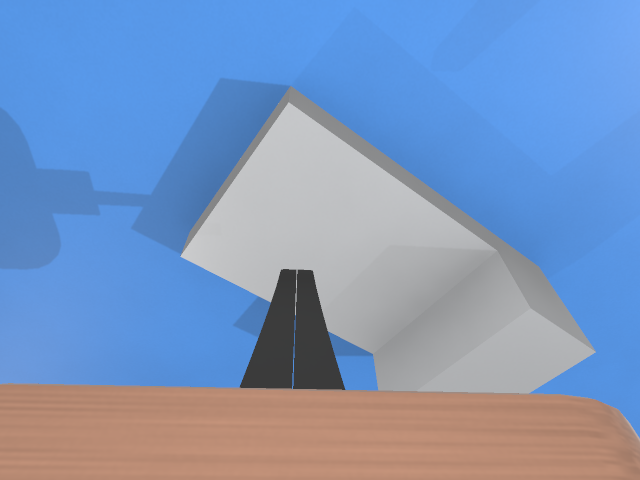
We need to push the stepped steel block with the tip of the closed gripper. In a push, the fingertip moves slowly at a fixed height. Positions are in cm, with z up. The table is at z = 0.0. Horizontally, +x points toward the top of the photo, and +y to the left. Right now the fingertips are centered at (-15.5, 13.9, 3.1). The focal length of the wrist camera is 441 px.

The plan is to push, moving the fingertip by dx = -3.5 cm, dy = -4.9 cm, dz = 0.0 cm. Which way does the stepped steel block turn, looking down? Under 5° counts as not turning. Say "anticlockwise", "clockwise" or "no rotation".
no rotation

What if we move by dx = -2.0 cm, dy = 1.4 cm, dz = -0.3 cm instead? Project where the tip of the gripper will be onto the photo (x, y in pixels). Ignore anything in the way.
(251, 320)
